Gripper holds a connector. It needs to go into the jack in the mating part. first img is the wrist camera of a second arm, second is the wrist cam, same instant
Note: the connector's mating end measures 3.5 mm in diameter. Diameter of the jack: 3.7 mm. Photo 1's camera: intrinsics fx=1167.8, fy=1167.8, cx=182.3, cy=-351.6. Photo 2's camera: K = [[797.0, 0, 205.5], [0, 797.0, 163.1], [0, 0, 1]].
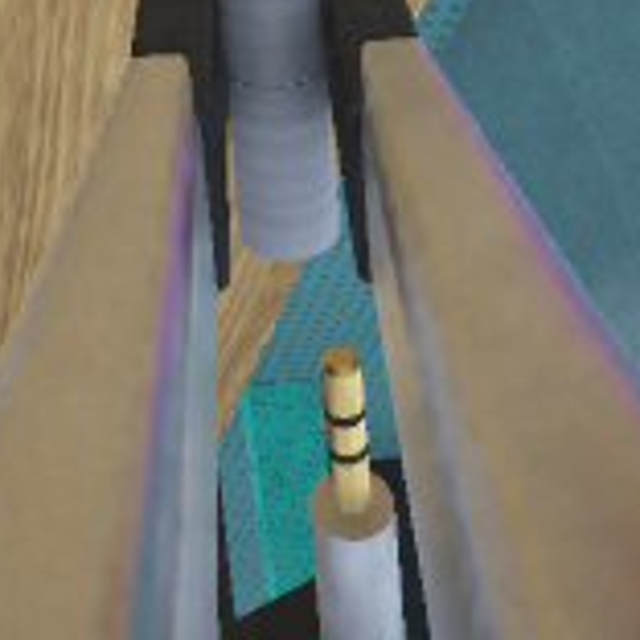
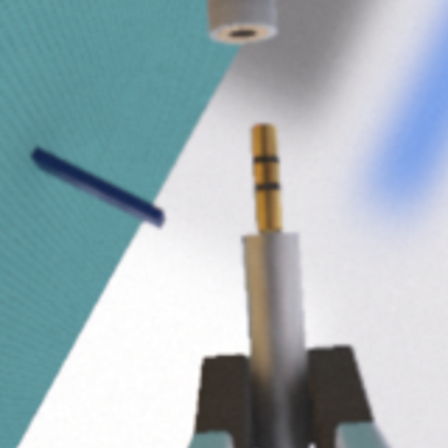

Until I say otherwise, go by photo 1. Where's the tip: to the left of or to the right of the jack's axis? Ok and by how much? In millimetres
Right, 3.4 mm
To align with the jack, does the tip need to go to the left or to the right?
Left
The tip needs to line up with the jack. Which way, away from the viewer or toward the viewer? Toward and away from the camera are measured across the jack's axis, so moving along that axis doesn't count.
Away
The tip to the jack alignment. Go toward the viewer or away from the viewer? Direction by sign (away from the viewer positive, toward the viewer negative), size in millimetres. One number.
1.3
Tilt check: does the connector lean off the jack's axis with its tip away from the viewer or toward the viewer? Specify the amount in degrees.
0°
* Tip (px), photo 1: (339, 357)
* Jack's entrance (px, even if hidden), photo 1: (288, 227)
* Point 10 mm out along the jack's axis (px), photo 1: (298, 334)
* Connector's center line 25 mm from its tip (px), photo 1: (360, 614)
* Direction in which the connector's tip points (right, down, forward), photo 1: [-0.09, -0.99, -0.13]
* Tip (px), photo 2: (263, 124)
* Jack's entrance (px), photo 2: (242, 33)
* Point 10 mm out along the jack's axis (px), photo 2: (247, 111)
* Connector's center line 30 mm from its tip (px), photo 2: (278, 363)
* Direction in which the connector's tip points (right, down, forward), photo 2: [-0.05, -0.99, 0.13]
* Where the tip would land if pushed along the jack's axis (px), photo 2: (257, 39)
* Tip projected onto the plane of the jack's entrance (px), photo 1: (329, 235)
